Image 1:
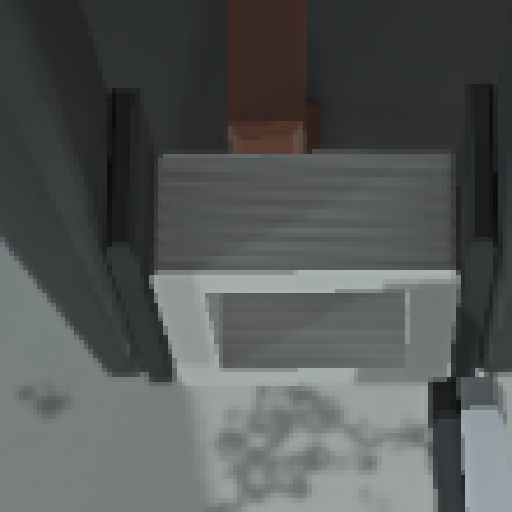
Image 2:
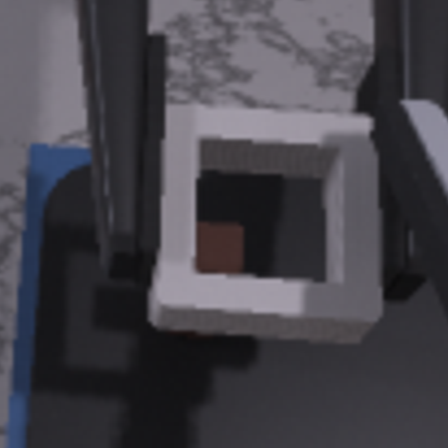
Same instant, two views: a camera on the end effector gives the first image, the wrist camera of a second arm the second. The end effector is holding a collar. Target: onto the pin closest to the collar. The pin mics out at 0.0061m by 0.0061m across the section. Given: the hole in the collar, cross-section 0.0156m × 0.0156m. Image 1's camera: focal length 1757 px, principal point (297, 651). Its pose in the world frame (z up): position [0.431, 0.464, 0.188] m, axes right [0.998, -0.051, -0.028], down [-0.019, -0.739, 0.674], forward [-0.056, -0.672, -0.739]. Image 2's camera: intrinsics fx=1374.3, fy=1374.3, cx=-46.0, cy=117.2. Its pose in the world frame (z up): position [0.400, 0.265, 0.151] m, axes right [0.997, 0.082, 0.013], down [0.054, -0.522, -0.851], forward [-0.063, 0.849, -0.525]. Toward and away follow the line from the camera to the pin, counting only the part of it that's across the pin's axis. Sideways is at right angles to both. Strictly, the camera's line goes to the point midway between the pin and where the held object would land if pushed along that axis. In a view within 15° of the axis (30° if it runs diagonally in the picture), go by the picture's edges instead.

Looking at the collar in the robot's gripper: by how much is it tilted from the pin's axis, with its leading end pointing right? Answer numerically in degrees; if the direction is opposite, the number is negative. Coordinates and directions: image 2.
0
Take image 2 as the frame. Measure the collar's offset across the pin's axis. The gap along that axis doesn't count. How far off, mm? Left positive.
-3.6 mm
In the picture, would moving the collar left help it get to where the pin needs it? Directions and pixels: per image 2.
Yes
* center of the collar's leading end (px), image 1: (310, 220)
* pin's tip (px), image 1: (266, 151)
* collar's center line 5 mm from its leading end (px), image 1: (310, 277)
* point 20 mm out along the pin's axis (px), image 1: (263, 381)
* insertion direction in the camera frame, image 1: [0.01, -0.98, 0.22]
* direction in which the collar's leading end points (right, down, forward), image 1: [0.01, -0.98, 0.22]
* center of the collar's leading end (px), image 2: (255, 237)
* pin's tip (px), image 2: (217, 245)
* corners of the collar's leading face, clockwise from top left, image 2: (157, 136), (357, 149), (361, 345), (149, 328)
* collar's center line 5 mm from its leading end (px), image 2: (262, 222)
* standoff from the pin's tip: 5.9 mm
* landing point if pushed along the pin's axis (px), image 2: (248, 252)
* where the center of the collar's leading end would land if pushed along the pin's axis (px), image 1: (310, 154)
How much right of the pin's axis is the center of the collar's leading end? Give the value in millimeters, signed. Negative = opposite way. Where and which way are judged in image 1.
3.6
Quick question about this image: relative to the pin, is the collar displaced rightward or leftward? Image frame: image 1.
It's displaced rightward.
